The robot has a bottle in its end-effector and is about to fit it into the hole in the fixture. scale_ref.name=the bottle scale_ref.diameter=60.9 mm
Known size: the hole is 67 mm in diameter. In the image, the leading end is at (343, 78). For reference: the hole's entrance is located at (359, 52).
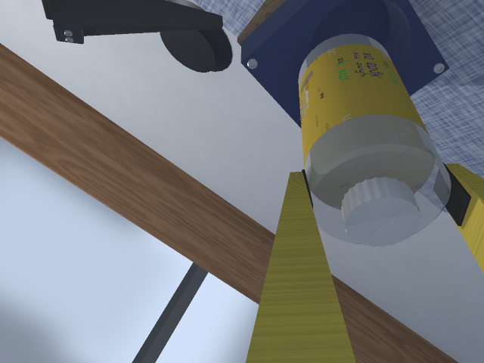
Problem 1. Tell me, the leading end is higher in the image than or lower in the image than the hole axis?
lower
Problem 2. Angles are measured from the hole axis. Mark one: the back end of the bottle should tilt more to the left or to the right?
right
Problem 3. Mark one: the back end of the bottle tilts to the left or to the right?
left
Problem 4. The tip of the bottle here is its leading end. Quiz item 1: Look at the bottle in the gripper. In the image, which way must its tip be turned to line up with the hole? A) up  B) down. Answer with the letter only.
B
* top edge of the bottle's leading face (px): (351, 35)
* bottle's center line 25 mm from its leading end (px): (348, 96)
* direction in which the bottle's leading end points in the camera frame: [0.08, -0.66, 0.75]
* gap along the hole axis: 4 mm
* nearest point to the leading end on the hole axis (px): (360, 54)
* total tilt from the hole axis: 8°
